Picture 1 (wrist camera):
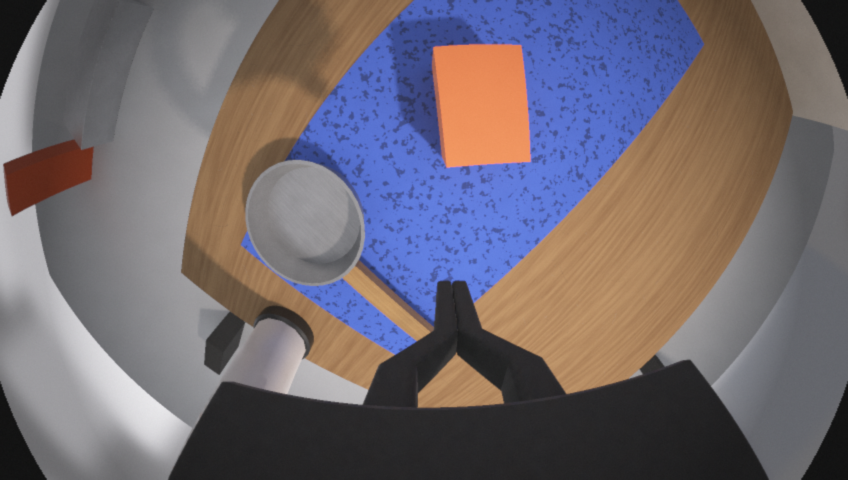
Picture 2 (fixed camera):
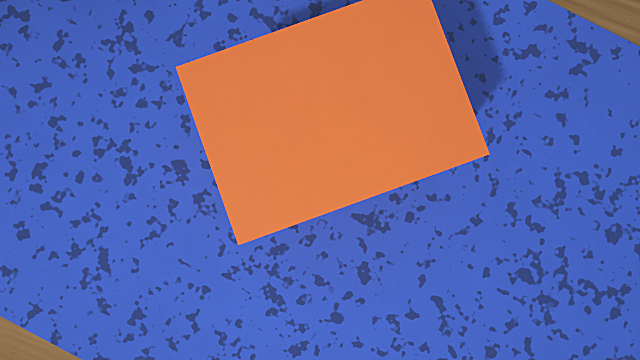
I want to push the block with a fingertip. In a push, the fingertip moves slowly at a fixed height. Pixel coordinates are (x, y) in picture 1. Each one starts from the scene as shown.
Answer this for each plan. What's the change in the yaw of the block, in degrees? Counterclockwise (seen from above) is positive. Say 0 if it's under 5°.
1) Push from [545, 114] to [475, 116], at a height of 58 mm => -19
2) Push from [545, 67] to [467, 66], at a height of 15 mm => 48
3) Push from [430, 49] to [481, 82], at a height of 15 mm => -28
